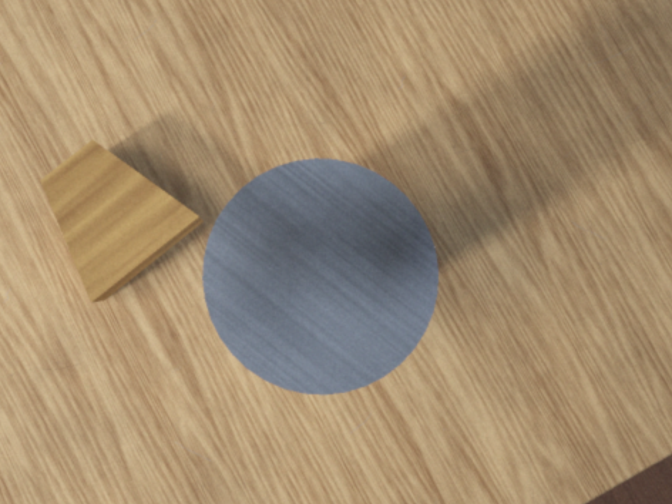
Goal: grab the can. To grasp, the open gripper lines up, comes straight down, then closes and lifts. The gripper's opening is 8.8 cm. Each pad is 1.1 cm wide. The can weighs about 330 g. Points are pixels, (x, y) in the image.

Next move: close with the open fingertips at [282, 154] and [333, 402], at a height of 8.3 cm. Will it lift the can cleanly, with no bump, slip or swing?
Yes
